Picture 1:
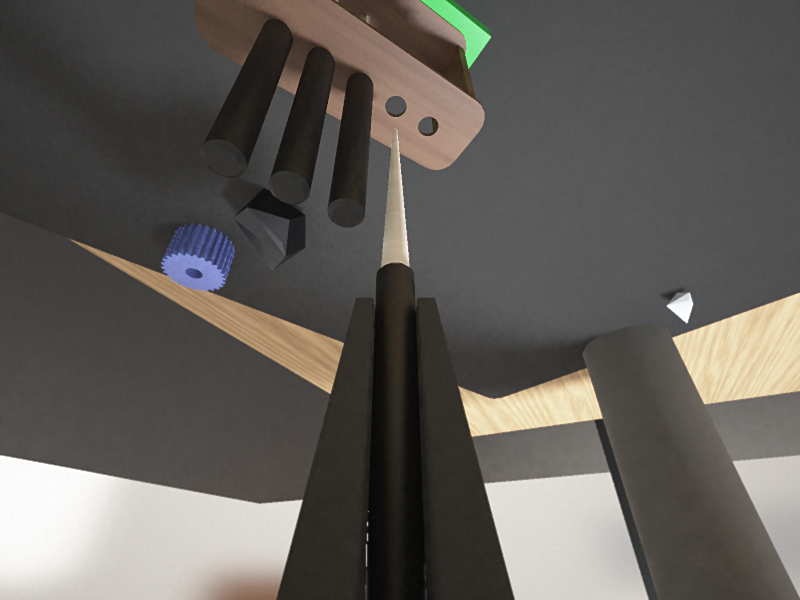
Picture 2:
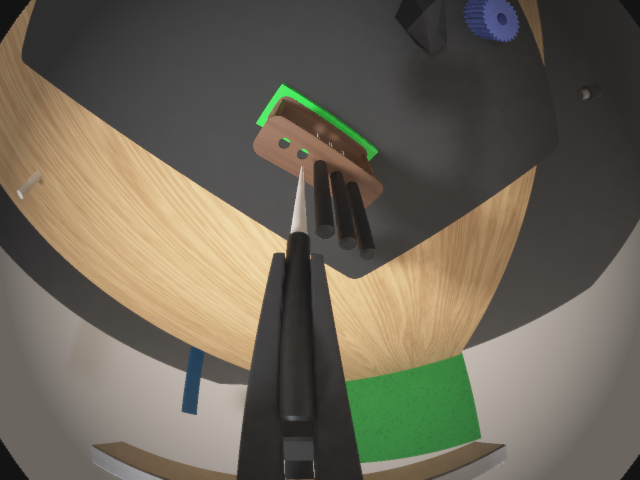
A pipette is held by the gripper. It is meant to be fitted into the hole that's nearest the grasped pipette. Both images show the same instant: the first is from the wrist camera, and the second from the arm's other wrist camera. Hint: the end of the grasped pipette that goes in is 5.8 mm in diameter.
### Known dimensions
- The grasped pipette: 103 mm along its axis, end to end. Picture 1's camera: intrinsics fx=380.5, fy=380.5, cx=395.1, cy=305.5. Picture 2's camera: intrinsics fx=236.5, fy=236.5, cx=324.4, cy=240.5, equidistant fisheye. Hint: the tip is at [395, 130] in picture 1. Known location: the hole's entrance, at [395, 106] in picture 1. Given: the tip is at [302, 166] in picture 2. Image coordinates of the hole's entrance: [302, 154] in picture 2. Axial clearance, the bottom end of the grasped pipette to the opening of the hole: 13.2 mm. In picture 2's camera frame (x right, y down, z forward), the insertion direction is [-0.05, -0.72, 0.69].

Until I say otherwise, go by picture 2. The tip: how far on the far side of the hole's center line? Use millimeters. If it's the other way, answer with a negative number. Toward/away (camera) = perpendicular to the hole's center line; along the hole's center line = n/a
0.5

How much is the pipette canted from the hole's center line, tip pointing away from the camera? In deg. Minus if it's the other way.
1
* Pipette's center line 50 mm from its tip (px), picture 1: [395, 275]
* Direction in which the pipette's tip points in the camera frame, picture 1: [0.00, -0.83, 0.56]
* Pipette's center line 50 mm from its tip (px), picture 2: [298, 239]
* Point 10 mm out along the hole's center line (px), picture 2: [302, 162]
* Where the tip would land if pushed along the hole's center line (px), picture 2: [302, 155]
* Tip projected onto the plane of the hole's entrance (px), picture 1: [395, 104]

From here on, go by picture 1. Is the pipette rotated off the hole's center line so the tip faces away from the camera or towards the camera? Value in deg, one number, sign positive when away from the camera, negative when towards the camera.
-1
